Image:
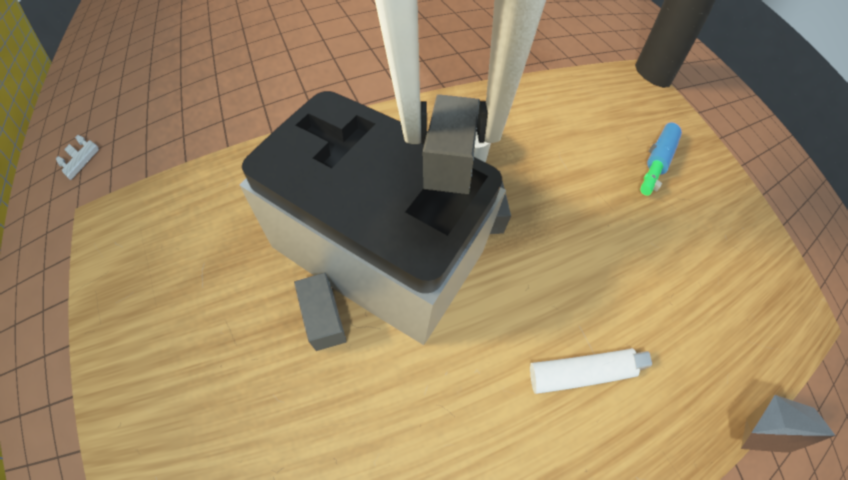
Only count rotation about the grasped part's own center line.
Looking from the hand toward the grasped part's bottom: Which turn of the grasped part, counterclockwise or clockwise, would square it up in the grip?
counterclockwise
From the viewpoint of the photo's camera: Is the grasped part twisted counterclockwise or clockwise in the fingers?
clockwise
